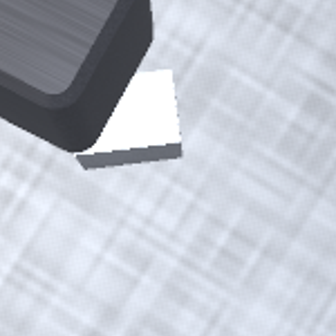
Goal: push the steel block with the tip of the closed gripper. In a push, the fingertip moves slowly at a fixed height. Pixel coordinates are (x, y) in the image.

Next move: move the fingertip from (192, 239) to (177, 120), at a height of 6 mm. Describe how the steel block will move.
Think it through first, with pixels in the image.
In the image, it goes mostly up.
The center of mass is at (126, 121). Projected to the push's height, it's at (128, 126).
The push's line passes right of the center of mass.
Pushing up, right of the center of mass, turns it counterclockwise.
Answer: It slides, and turns counterclockwise by about 40° (seen from above).
